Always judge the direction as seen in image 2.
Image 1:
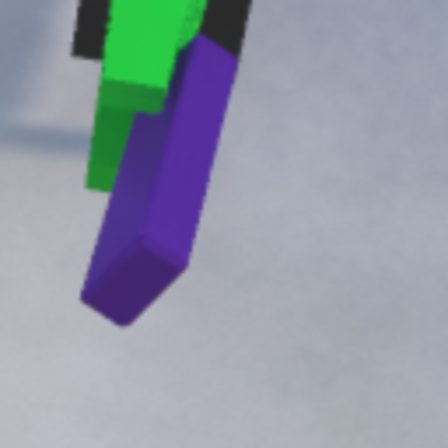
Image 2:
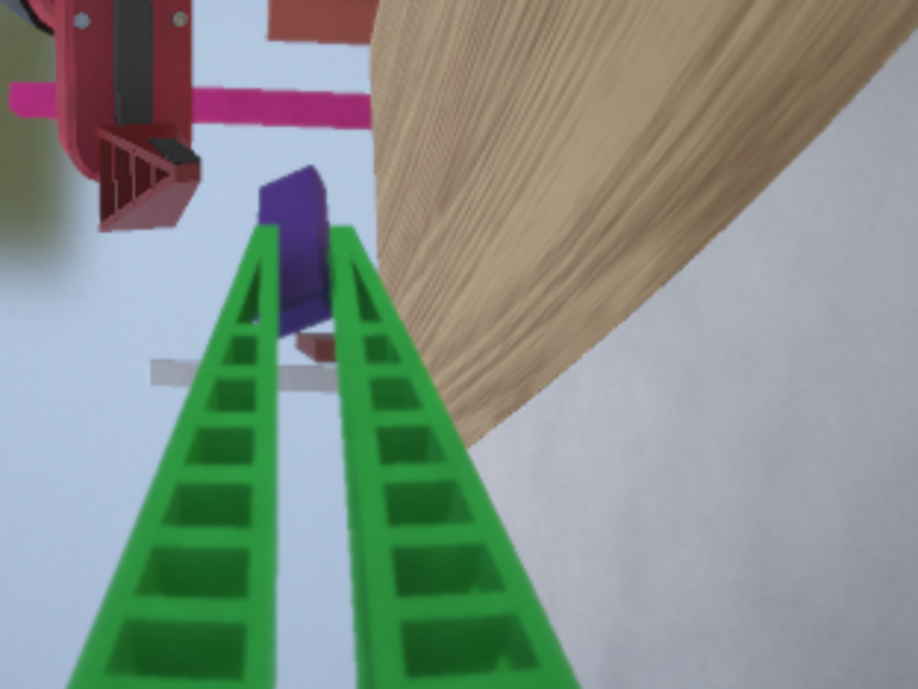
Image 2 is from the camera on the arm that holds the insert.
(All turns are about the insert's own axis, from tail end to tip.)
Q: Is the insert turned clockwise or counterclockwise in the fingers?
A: Counterclockwise
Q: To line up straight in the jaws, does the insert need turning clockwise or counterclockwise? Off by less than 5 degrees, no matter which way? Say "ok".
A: Clockwise
